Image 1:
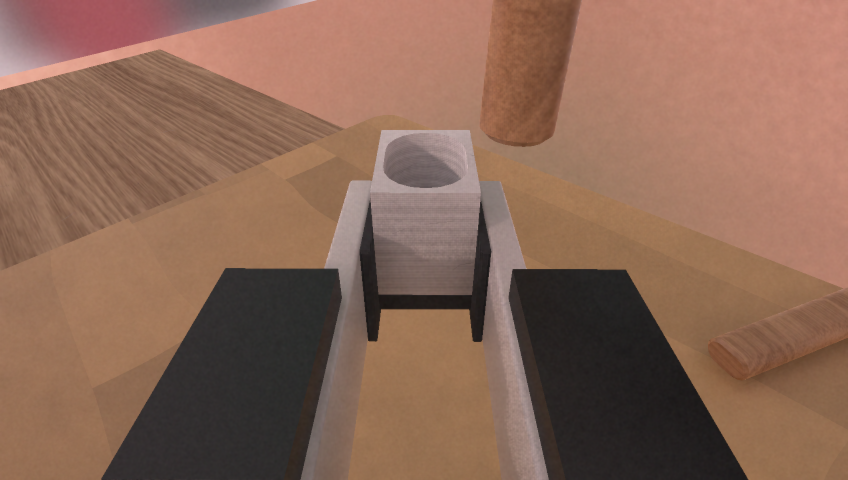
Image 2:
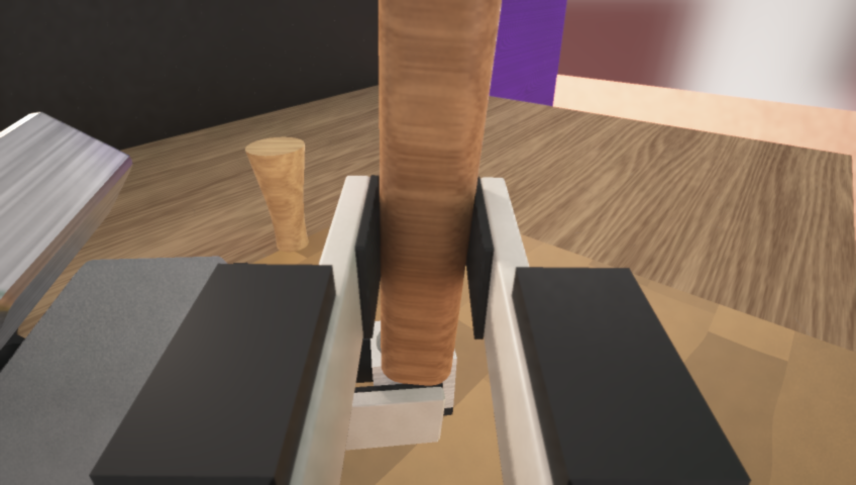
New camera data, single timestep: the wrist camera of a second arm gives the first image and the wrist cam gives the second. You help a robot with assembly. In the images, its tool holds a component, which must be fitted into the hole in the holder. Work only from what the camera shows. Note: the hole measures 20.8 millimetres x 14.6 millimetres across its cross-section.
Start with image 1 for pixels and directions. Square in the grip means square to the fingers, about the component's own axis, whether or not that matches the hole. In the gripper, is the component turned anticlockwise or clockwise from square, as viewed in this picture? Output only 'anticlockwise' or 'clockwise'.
clockwise

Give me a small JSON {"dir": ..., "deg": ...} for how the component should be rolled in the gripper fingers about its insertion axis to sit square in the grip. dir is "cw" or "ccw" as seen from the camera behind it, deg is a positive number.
{"dir": "ccw", "deg": 4}

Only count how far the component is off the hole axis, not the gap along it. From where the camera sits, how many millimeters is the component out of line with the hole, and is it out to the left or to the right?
15 mm, to the right

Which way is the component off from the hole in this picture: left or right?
right

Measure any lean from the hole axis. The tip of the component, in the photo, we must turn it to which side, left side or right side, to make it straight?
right

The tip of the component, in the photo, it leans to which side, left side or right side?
left

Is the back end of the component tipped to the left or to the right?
right

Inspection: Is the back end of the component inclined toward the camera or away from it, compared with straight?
The back end is inclined 2° away from the camera.

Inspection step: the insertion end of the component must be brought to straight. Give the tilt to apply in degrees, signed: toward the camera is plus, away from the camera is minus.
-2°

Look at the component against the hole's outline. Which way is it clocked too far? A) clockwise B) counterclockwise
A
